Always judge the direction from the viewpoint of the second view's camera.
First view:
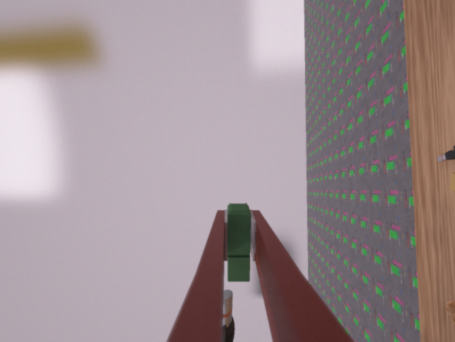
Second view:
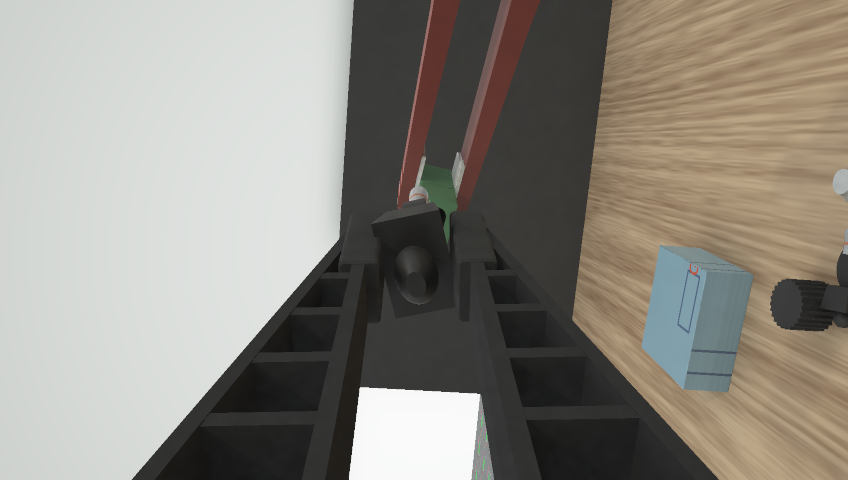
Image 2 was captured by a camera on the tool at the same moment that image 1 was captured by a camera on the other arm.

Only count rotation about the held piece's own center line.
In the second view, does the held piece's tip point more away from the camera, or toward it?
Away

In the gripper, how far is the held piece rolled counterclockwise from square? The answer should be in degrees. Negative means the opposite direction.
+12
